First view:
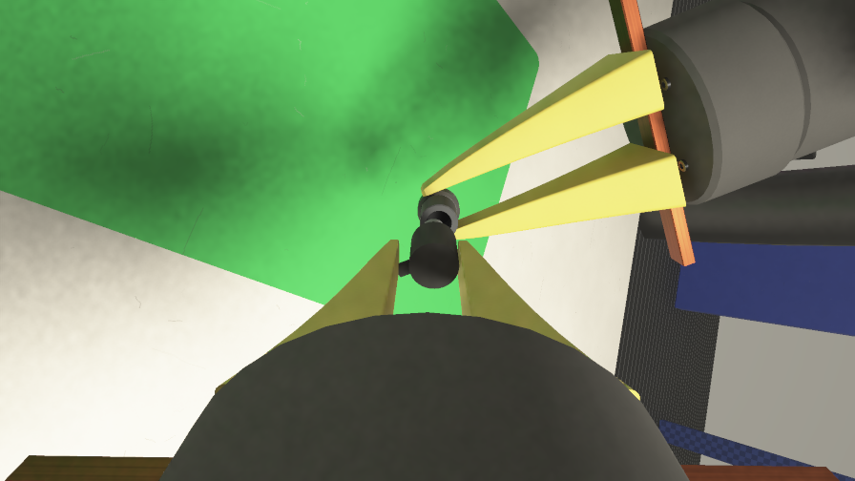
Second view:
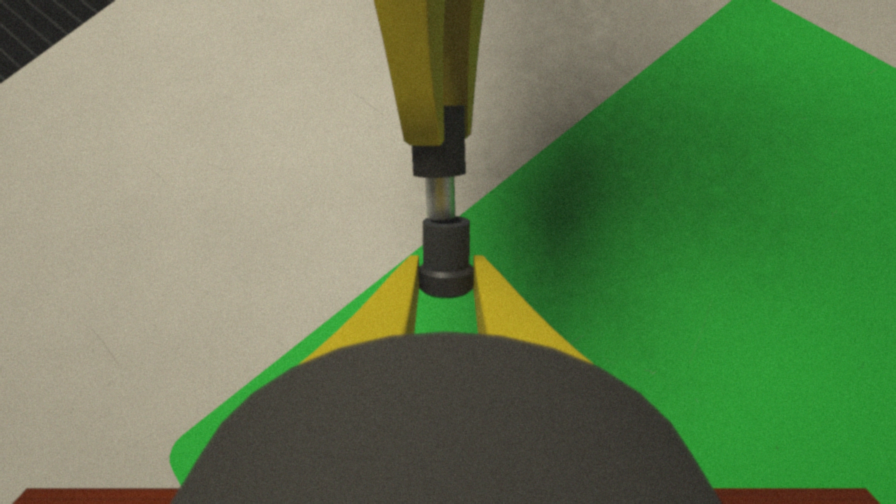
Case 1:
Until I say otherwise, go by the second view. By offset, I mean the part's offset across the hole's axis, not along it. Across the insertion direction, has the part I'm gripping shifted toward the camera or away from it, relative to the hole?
It has shifted away from the camera.

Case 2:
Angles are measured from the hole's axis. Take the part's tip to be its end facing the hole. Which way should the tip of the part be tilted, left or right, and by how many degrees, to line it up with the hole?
Left, 2 degrees

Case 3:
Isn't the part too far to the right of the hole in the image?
No
